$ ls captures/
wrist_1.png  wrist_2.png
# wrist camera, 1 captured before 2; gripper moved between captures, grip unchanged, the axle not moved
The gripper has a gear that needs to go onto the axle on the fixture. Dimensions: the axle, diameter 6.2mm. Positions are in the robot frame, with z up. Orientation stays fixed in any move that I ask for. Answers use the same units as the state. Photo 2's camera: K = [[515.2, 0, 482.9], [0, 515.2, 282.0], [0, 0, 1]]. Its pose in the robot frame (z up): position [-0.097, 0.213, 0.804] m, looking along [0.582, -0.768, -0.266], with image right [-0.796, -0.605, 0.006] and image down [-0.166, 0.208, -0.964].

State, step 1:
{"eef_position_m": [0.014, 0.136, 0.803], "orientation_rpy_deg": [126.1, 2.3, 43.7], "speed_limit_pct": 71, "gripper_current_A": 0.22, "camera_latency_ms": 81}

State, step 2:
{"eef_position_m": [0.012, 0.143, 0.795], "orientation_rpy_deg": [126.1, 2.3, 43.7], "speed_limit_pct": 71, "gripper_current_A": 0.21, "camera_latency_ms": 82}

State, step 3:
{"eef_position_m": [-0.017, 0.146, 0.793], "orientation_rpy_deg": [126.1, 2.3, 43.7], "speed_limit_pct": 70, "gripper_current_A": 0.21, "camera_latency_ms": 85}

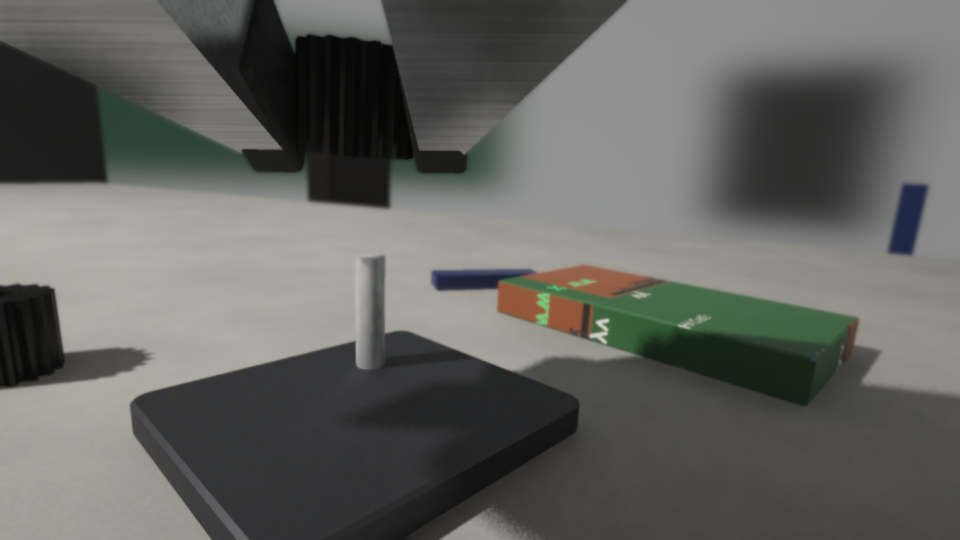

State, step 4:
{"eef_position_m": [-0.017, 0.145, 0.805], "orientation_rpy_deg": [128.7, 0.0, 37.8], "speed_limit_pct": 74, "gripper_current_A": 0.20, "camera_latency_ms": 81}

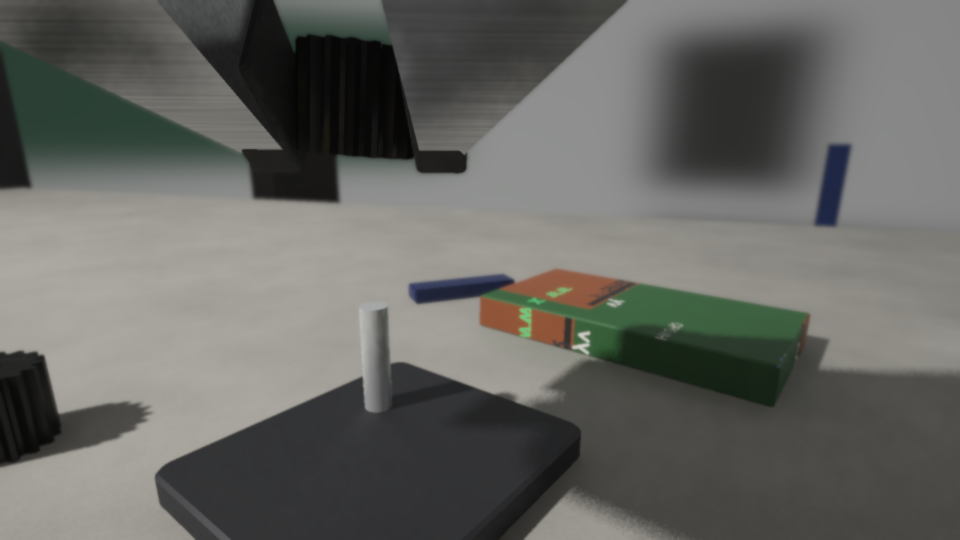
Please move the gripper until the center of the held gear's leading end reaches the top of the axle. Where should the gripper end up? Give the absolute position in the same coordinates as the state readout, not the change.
[-0.011, 0.138, 0.773]
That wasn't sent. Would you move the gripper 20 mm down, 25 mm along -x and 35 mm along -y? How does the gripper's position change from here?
[-0.025, -0.035, -0.020]
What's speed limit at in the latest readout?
74%
